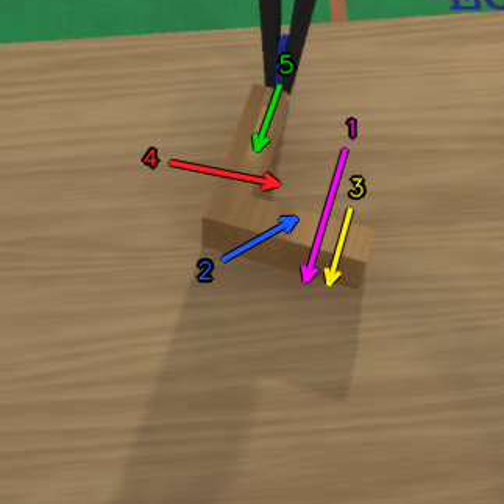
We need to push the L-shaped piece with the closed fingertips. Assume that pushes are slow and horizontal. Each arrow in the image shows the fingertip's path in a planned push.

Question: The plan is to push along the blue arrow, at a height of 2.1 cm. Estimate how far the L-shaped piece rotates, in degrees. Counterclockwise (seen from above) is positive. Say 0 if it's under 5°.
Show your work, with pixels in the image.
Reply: The push goes from (223, 259) to (295, 218).
In the image, it goes mostly right.
The center of mass is at (269, 198). Projected to the push's height, it's at (270, 192).
The push's line passes below the center of mass.
Pushing right, below the center of mass, turns it counterclockwise.
Answer: 15
